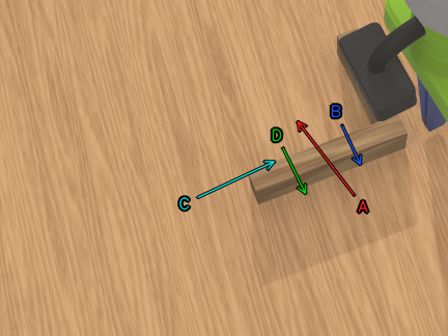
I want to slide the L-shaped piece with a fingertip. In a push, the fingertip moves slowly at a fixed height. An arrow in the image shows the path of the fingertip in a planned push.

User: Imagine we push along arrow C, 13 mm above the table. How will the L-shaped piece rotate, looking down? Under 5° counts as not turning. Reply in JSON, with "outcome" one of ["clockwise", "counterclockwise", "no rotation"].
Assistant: {"outcome": "no rotation"}
